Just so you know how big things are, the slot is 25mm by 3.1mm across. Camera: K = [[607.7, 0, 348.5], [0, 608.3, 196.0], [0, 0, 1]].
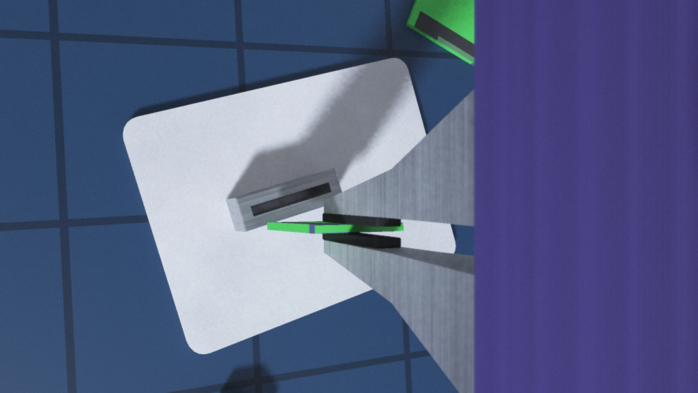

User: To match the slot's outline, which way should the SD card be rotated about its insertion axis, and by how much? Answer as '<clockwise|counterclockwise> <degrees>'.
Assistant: counterclockwise 16
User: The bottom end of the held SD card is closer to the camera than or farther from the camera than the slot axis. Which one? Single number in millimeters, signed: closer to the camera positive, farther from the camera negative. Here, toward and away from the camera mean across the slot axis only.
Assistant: -2
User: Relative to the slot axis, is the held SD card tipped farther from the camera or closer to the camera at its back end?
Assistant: farther
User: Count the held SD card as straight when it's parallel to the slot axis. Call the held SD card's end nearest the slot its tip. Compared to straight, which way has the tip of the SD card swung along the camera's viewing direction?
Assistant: Toward the camera
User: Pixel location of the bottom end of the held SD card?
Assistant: (307, 225)
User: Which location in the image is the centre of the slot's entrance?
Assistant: (292, 199)
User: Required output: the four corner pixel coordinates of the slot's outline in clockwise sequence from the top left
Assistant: (250, 206), (328, 182), (331, 192), (253, 216)
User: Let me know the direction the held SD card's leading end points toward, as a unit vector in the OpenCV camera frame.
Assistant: [-0.46, 0.02, 0.89]
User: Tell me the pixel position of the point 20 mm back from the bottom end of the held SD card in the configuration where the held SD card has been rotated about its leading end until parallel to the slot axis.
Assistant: (332, 225)
